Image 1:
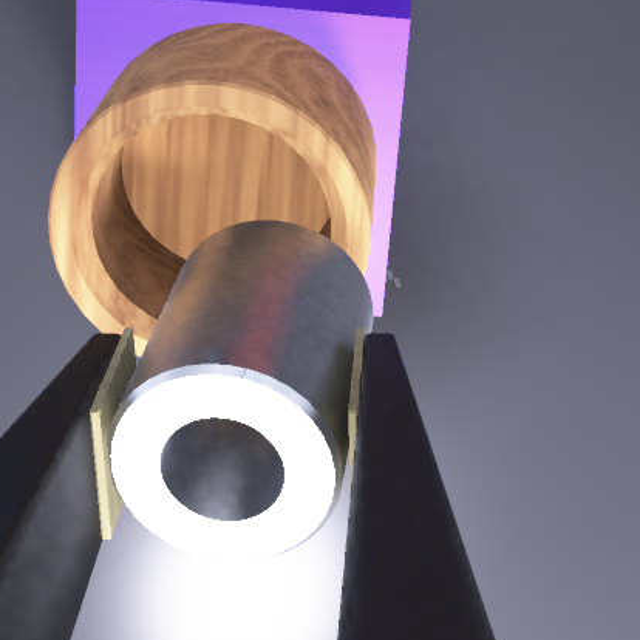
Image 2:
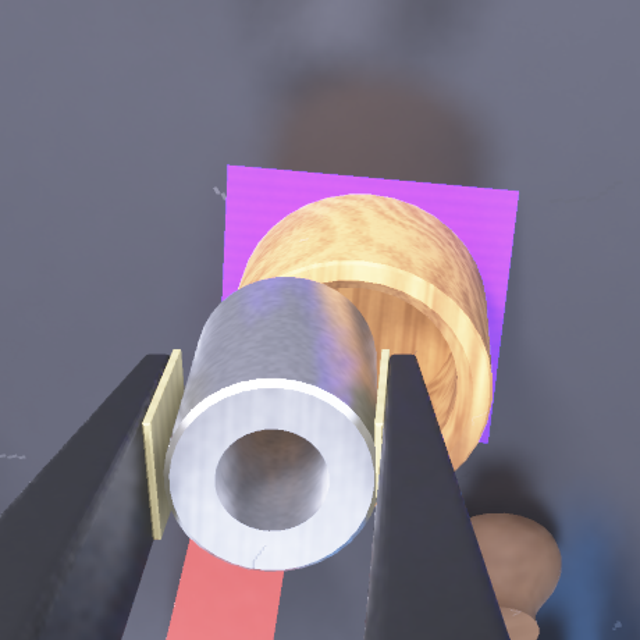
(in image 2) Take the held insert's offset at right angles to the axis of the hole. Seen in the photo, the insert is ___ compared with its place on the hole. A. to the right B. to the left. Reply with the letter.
B
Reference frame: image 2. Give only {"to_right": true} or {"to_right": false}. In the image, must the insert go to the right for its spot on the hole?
{"to_right": true}
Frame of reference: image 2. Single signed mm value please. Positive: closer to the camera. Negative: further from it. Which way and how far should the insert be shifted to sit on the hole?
-5.4
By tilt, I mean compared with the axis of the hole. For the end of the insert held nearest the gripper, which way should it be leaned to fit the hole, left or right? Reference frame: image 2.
left
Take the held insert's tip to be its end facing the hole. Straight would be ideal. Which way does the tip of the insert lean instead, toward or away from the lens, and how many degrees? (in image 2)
Away from the lens, 4.4°
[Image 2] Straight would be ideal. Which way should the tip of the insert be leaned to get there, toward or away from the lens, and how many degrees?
Toward the lens, 4.4°
